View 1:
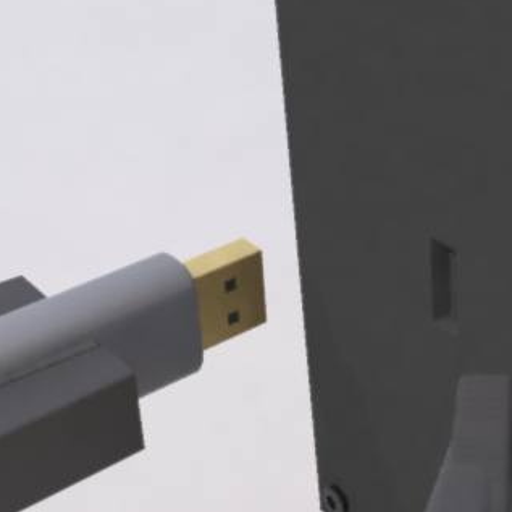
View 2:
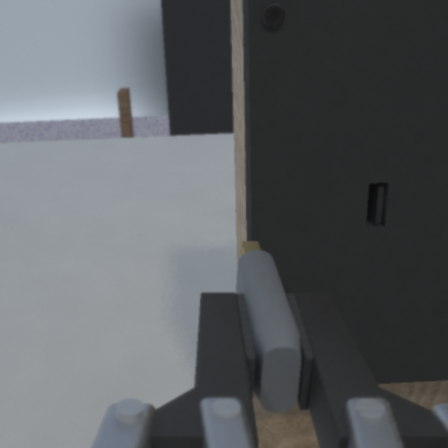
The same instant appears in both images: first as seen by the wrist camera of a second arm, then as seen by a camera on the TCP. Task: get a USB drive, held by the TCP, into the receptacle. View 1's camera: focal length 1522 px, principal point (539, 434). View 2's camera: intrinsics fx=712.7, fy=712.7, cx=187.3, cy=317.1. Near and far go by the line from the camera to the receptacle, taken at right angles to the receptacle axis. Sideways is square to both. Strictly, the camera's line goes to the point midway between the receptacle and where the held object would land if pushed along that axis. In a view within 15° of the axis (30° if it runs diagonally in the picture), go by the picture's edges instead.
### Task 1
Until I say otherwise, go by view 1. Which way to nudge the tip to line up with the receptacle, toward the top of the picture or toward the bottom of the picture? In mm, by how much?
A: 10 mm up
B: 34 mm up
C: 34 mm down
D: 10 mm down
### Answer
D
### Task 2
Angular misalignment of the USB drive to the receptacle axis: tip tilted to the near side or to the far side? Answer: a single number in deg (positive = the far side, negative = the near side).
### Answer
+1
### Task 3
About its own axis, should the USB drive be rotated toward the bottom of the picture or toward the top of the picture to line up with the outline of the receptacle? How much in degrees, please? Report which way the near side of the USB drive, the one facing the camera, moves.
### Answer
Up, 4 degrees
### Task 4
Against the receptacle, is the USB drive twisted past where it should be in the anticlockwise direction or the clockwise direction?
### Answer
clockwise
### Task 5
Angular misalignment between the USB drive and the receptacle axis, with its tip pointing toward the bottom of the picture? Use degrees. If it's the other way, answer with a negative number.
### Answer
-1
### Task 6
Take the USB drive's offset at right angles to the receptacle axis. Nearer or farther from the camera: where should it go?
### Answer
nearer
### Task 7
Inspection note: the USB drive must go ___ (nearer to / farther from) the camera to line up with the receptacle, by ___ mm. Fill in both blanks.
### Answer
Nearer to, 33 mm
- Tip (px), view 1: (256, 279)
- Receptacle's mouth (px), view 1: (443, 287)
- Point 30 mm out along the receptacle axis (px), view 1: (240, 378)
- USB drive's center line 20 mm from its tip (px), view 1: (131, 333)
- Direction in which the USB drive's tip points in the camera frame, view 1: [0.71, -0.41, 0.57]
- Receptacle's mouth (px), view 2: (376, 206)
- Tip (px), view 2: (248, 262)
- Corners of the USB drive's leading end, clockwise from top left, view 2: (240, 241), (258, 240), (256, 284), (238, 284)
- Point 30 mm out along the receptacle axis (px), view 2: (410, 253)
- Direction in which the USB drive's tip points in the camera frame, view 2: [-0.04, -0.48, 0.88]
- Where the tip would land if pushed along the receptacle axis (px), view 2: (246, 253)
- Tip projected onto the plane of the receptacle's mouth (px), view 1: (292, 265)
